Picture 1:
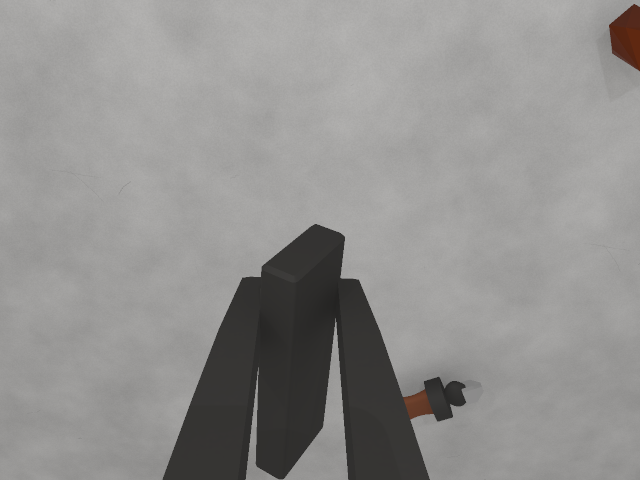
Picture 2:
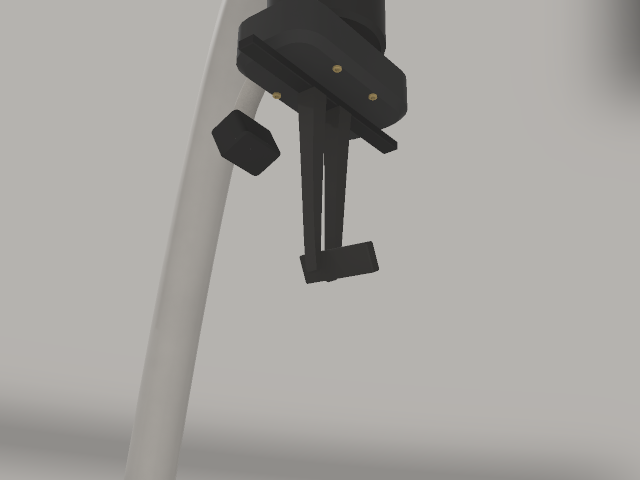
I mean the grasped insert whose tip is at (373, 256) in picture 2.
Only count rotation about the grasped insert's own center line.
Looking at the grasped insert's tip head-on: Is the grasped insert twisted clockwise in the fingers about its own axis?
No
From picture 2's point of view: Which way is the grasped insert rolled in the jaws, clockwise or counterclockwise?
Counterclockwise
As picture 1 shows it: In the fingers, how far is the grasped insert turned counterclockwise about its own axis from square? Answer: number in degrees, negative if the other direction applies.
-31
